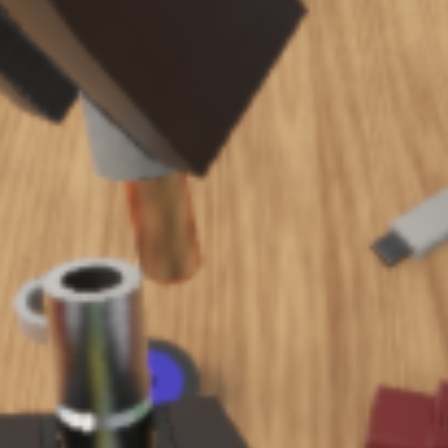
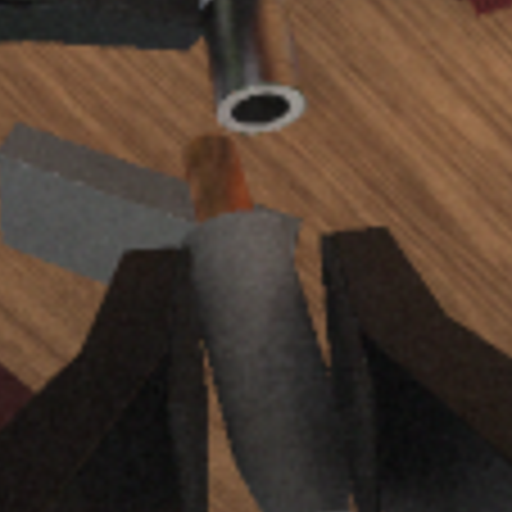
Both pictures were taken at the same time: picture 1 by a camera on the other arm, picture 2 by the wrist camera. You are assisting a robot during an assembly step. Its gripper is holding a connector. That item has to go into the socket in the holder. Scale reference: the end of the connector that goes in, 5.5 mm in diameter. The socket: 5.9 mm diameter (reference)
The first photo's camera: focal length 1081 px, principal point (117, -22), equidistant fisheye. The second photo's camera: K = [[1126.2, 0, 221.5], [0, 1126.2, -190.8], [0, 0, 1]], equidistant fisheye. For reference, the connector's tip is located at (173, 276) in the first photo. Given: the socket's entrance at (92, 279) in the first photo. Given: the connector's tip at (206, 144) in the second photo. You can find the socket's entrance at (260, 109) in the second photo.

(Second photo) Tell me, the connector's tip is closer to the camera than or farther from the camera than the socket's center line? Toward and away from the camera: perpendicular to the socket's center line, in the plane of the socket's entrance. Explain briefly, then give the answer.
The second photo: leading end at (206, 144), socket at (260, 109)
The first photo: leading end at (173, 276), socket at (92, 279)
Let g be the gap along the axis, d the offset away from the second photo's camera, and s the offset to the right in the second photo
s ≈ -5.7 mm
In the second photo it looks 2.6 mm out along the axis: 0.86 g + 0.52 d + 0.02 s = 2.6
In the first photo it looks 7.1 mm across the axis (right is positive): 0.79 d - 0.61 s = 7.1
Solving: g = 0.4 mm, d = 4.6 mm
=> Farther

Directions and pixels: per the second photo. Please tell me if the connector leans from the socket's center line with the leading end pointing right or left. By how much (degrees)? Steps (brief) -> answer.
Leading end at (206, 144)
30 mm back along its center line: (282, 420)
If it were straight, that would be at (244, 432)
The difference has a component of 39.9 px right
At about 11.67 px/mm, that's 39.9 / 11.67 = 3.4 mm
Its back end leans asin(3.4 / 30) = 7° that way, so its leading end points left
=> 7° left

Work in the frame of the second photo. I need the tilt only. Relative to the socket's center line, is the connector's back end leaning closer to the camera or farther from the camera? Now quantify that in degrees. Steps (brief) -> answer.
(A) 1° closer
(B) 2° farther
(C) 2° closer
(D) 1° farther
If it were straight, the connector would be seen about 60° from end-on
It's seen about 58° from end-on
Its back end leans 60 - 58 = 2° closer to the camera, so its leading end points farther from the camera
=> C

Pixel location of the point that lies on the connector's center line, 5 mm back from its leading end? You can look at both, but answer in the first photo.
(163, 224)

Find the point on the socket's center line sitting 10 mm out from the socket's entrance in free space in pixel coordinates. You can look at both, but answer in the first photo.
(83, 176)

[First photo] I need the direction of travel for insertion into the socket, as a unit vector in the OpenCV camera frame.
[0.07, 0.98, 0.17]

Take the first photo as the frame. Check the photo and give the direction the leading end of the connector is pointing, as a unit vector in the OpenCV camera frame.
[0.18, 0.98, 0.12]

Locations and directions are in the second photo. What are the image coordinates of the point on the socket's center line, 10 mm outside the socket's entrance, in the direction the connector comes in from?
(275, 200)

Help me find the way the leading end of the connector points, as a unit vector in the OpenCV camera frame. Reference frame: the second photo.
[-0.22, -0.63, 0.75]

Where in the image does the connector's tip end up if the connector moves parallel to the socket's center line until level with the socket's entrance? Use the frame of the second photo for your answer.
(206, 140)

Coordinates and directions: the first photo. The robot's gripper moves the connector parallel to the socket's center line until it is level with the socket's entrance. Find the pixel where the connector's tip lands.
(173, 280)
